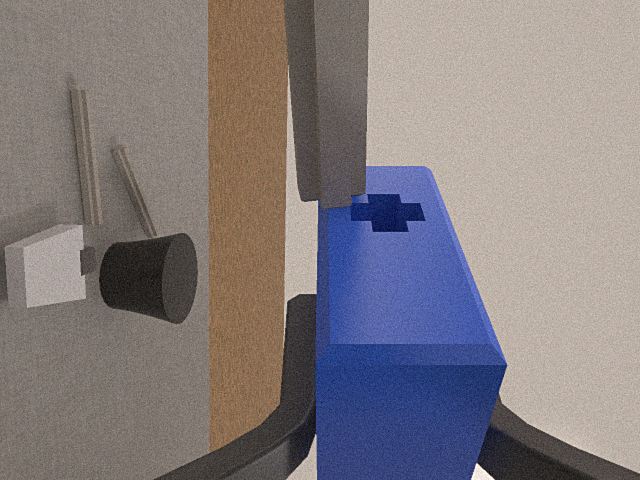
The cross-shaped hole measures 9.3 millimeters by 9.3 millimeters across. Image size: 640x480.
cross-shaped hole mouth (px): [386, 211]
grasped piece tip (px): [331, 194]
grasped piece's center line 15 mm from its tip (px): [327, 82]
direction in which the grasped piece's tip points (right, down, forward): [0.03, 0.80, 0.60]
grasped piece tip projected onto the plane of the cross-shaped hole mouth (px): [331, 196]

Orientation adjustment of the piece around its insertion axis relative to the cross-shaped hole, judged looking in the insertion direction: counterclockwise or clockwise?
clockwise

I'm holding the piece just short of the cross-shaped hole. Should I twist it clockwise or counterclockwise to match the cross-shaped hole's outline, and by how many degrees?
Clockwise, 9 degrees.

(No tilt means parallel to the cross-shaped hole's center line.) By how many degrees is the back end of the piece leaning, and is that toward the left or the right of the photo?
2°, toward the left.

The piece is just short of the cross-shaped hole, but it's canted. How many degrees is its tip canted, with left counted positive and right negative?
-2°

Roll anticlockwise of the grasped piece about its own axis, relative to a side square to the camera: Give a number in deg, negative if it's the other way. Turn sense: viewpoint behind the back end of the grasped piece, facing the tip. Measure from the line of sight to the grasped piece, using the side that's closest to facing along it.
9
